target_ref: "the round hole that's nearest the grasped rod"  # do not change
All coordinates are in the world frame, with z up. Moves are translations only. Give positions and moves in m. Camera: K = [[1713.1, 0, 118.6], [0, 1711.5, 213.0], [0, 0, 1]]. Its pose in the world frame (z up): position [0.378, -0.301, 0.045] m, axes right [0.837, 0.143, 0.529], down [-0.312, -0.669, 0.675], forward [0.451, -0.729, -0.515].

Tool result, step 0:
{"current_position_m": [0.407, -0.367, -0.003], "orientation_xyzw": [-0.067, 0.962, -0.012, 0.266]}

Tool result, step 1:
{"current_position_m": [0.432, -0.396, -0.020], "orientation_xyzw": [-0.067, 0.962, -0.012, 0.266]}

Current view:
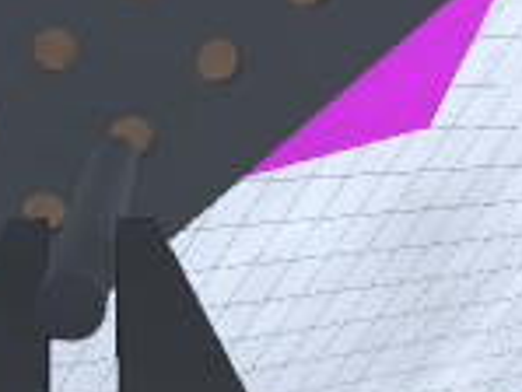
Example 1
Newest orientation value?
[-0.067, 0.962, -0.012, 0.266]
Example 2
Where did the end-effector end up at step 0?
[0.407, -0.367, -0.003]
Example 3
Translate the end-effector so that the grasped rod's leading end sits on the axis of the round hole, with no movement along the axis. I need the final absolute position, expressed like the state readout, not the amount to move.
[0.434, -0.395, -0.020]
